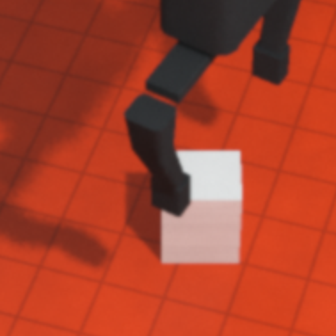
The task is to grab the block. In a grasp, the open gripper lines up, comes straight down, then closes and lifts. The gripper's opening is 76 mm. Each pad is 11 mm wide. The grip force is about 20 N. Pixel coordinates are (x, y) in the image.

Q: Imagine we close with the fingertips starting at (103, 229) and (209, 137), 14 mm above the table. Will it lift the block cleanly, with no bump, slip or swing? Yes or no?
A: No
